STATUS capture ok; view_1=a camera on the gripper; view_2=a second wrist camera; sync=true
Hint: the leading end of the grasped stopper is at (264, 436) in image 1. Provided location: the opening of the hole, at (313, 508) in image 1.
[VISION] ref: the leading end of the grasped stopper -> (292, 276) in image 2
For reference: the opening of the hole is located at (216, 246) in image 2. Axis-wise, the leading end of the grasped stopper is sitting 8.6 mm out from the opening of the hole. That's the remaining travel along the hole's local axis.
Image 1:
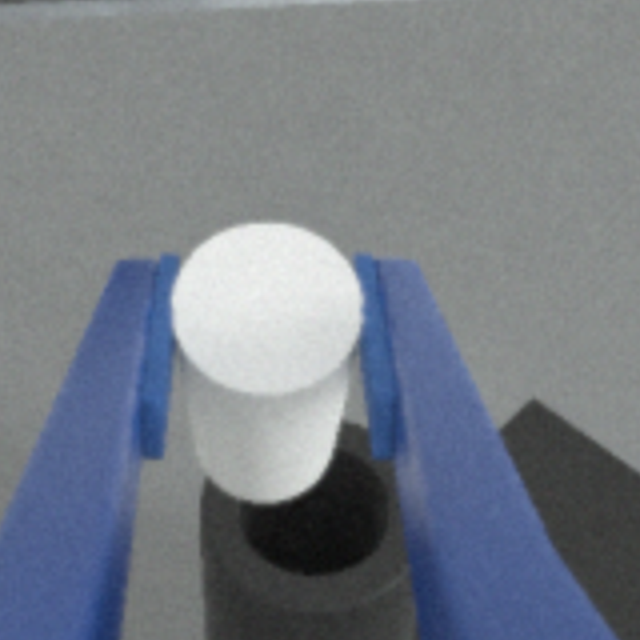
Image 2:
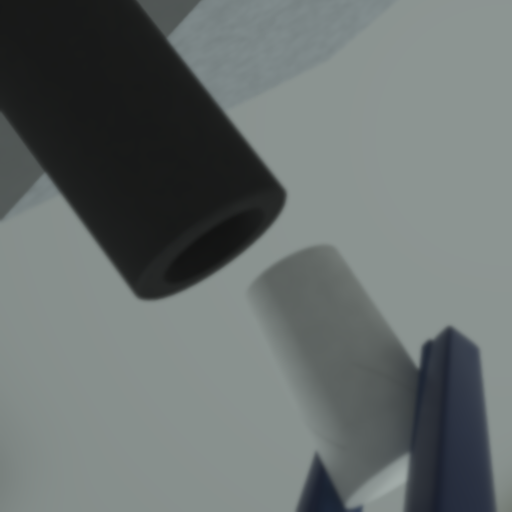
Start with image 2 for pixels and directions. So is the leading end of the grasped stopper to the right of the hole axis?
yes
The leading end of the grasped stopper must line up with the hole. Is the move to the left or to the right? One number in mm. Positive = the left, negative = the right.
+4.7
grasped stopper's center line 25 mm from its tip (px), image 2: (402, 466)
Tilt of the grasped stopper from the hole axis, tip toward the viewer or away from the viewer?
away
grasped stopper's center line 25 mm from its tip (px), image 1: (267, 308)
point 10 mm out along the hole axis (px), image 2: (266, 313)
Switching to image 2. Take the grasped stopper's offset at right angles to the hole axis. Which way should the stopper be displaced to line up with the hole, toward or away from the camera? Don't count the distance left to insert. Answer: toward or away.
away
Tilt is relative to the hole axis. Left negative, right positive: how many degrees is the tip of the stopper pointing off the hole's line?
7°
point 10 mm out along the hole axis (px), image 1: (316, 445)
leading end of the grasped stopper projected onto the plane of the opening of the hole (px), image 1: (263, 490)
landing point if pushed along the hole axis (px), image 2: (248, 219)
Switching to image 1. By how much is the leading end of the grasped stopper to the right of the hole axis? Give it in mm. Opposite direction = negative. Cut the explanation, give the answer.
-4.5
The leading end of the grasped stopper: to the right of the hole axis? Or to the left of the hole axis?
left
